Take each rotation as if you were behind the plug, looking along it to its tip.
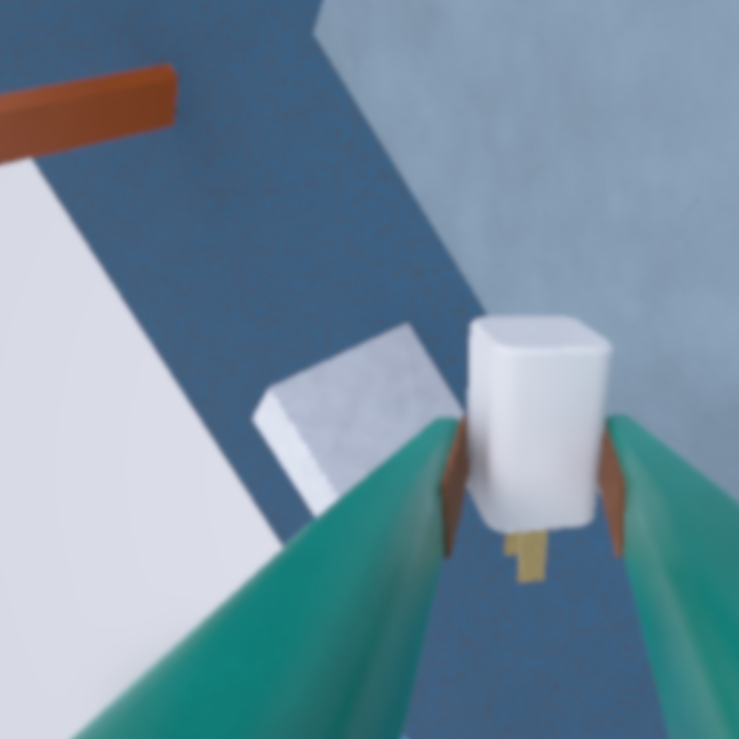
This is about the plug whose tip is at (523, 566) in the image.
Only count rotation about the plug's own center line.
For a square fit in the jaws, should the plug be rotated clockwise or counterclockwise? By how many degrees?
17° clockwise
